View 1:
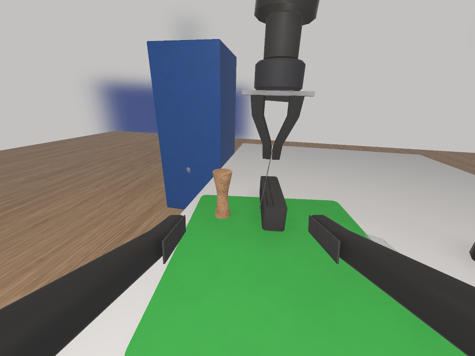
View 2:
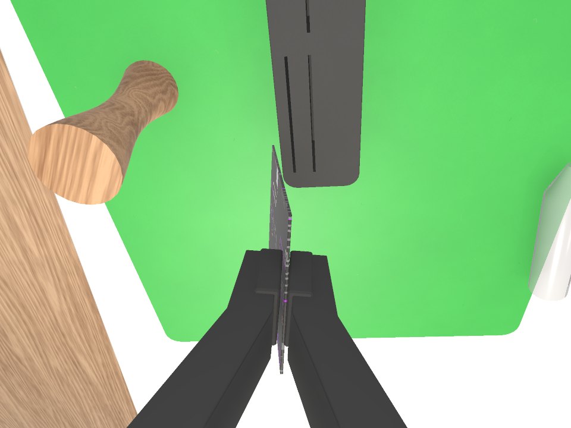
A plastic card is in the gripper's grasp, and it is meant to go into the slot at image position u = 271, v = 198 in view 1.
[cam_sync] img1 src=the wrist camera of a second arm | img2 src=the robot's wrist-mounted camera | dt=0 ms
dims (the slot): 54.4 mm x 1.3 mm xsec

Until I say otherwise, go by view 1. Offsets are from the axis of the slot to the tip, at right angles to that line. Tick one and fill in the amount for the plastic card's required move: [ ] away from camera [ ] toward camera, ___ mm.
Away from camera, 40 mm
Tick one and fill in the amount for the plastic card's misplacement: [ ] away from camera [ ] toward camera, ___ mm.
Toward camera, 40 mm
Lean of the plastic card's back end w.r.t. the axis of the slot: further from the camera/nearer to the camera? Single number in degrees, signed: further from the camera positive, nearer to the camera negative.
15
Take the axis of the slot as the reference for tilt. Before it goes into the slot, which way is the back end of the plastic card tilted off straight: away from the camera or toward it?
The back end is tilted 15° away from the camera.
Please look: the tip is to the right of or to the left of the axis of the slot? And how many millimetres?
Left, 17 mm
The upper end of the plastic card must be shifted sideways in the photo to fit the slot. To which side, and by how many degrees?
Left, 7°
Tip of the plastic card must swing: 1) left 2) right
2
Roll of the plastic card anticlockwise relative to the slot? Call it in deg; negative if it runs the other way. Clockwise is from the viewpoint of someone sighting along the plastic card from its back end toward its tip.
-8
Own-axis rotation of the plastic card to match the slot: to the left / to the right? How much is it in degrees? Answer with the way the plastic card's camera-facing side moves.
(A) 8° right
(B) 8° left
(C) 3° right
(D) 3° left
A
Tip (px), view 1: (260, 204)
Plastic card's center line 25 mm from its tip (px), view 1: (263, 188)
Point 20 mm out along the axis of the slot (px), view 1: (273, 187)
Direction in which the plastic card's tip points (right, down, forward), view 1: [-0.19, 0.97, 0.14]
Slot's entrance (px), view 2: (312, 118)
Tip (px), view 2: (271, 199)
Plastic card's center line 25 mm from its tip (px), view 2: (274, 219)
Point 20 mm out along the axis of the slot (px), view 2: (312, 138)
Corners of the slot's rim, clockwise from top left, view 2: (308, 57), (311, 57), (315, 169), (313, 170)
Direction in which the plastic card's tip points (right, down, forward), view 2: [-0.08, -0.38, 0.92]
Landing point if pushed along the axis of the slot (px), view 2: (272, 191)
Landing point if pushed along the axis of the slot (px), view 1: (260, 208)
